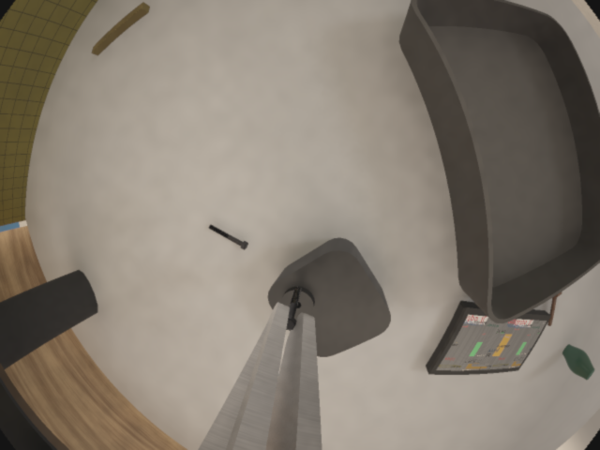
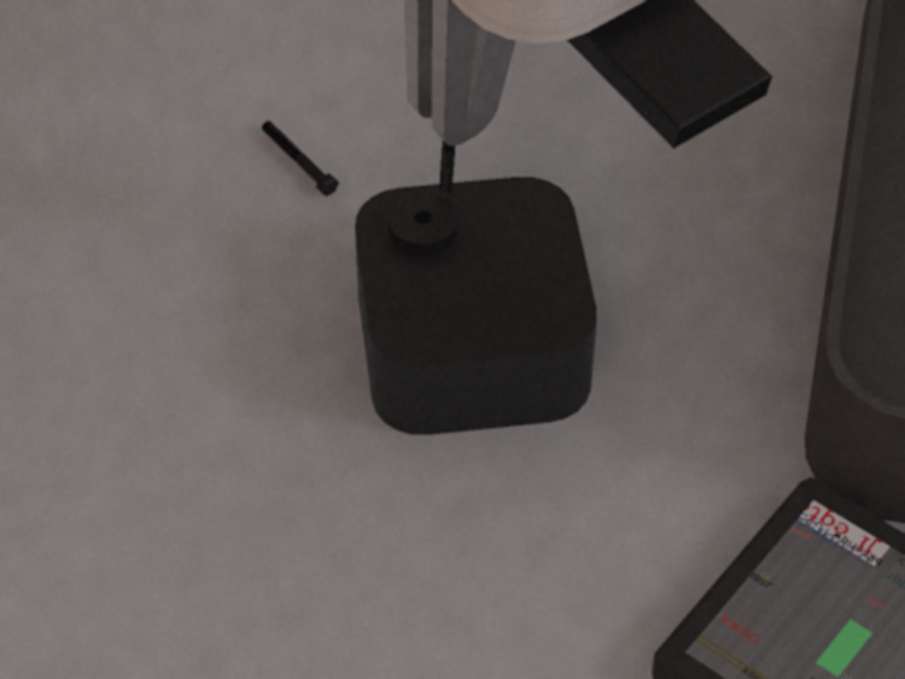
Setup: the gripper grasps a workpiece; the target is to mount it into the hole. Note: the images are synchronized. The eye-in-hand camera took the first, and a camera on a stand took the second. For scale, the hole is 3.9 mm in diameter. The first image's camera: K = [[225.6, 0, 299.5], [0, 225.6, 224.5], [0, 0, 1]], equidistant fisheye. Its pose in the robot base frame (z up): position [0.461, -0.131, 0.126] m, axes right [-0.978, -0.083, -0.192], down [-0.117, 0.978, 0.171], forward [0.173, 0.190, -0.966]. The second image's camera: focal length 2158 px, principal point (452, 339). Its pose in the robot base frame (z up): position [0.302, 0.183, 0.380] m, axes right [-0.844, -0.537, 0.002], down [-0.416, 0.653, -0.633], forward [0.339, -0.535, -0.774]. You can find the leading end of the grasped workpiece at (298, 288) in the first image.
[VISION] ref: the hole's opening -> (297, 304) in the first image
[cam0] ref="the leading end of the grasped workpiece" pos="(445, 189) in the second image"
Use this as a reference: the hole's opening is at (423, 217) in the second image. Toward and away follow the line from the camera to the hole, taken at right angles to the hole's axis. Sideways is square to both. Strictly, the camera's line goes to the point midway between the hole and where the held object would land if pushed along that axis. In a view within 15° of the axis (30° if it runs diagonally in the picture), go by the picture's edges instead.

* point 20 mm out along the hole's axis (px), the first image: (286, 330)
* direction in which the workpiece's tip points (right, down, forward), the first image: [0.13, -0.20, 0.97]
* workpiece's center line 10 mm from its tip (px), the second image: (447, 158)
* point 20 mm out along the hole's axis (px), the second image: (422, 152)
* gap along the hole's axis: 1.1 mm
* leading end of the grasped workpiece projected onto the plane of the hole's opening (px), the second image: (445, 192)
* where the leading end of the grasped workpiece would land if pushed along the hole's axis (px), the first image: (298, 287)

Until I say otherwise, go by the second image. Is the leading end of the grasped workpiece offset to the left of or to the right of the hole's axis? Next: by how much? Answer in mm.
right, 4.9 mm

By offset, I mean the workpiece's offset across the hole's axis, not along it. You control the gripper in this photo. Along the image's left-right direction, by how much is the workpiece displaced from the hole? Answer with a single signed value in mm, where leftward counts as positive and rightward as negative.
-4.9 mm

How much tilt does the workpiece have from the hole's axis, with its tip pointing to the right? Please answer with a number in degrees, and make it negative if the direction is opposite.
-2

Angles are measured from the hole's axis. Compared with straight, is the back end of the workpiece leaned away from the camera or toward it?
Toward the camera

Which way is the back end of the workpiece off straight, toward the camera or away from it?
Toward the camera, by 3°.

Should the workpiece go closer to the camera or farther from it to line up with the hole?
Closer

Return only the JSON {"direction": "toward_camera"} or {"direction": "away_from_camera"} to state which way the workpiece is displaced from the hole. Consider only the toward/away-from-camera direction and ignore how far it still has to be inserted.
{"direction": "away_from_camera"}
